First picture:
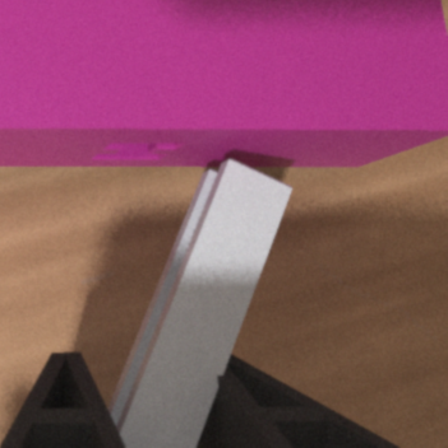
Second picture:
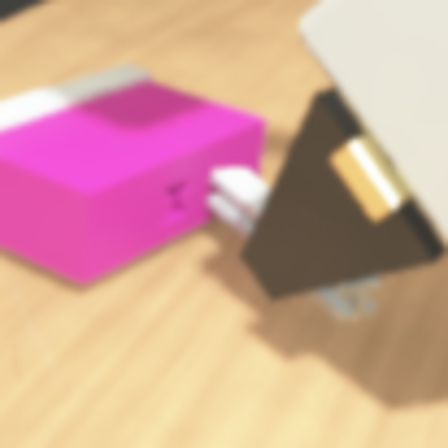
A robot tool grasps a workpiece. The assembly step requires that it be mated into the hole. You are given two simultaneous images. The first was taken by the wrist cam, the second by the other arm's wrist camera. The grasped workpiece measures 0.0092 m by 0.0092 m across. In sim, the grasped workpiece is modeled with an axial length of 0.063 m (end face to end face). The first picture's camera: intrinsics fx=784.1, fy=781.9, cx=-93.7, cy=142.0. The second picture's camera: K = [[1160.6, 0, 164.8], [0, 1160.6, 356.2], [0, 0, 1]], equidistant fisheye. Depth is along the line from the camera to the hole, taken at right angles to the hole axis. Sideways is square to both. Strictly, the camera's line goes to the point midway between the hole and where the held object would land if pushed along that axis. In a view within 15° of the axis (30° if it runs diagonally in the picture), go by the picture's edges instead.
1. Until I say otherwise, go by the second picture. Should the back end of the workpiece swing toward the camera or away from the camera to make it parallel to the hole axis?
away
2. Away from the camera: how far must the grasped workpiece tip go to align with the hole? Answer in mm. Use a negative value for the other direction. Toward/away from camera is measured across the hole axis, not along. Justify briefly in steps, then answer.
The second picture: tip at [225, 186], hole at [178, 201]
The first picture: tip at [246, 178], hole at [136, 151]
Let g be the gap along the axis, d the offset away from the second picture's camera, and s the offset downward in the second picture
s ≈ -8.1 mm
In the second picture it looks 10.0 mm out along the axis: 0.86 g + 0.51 d + 0.01 s = 10.0
In the first picture it looks 14.7 mm across the axis (right is positive): 0.68 d - 0.73 s = 14.7
Solving: g = 4.1 mm, d = 12.9 mm
Answer: -12.9
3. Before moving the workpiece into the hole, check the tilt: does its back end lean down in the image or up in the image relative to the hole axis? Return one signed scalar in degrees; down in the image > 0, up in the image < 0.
+12
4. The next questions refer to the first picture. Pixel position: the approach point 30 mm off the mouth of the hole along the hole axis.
[152, 367]
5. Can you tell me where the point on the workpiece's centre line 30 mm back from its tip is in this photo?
[169, 374]
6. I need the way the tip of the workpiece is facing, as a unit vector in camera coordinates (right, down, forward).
[0.44, -0.87, 0.23]
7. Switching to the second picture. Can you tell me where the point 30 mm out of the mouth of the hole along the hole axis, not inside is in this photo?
[277, 241]
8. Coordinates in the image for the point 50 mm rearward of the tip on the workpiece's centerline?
[330, 274]
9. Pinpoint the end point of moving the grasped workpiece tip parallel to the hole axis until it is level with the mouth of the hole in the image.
[213, 181]
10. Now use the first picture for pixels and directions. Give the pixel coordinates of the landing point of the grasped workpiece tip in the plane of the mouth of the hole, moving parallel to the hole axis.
[243, 150]
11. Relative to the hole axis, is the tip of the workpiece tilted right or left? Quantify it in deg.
right, 24°
